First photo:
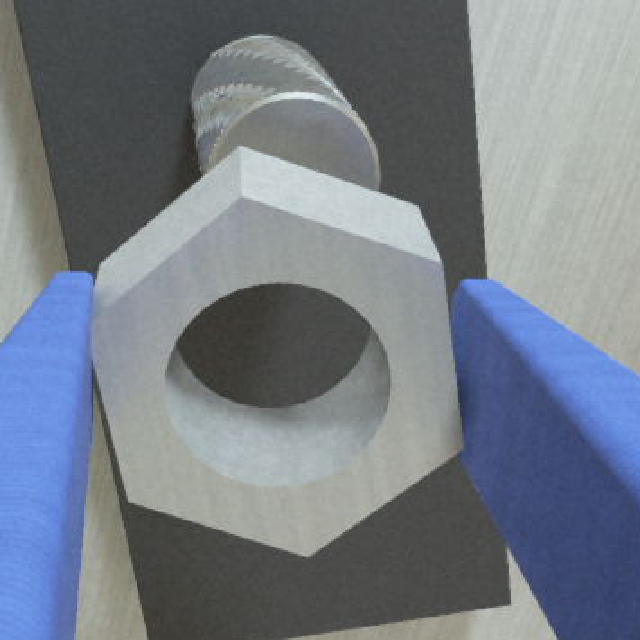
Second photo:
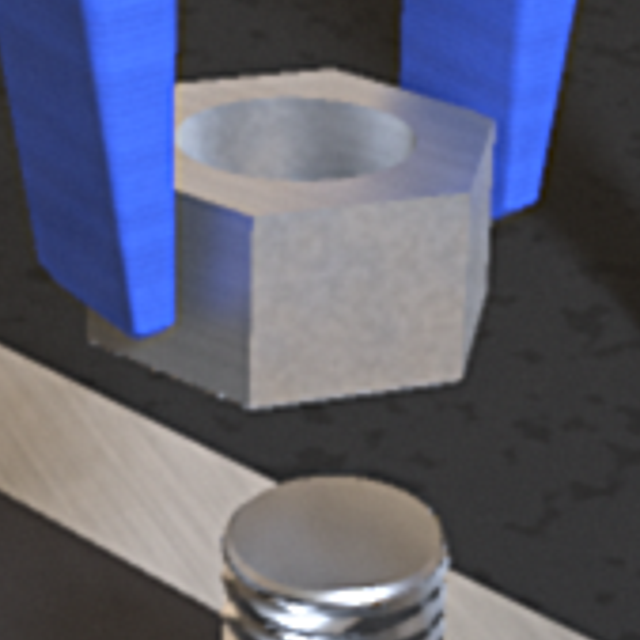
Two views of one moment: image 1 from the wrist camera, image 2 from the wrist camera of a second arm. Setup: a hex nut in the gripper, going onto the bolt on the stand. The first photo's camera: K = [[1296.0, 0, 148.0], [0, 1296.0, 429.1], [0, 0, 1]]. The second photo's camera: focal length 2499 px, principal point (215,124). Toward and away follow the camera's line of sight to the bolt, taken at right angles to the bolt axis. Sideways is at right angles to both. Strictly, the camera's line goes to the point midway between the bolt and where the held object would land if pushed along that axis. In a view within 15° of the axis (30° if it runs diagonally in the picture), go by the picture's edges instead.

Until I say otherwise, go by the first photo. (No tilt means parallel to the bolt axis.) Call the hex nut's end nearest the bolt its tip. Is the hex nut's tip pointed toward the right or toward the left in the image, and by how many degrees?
Toward the right, 4°
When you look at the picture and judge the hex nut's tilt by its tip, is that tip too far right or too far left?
The tip is too far right.
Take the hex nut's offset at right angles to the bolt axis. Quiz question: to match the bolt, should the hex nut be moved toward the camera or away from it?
Toward it
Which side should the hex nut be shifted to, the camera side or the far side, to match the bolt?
The camera side, 7 mm.
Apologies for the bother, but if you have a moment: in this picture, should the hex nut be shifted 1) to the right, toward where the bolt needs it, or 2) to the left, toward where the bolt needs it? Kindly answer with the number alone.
1
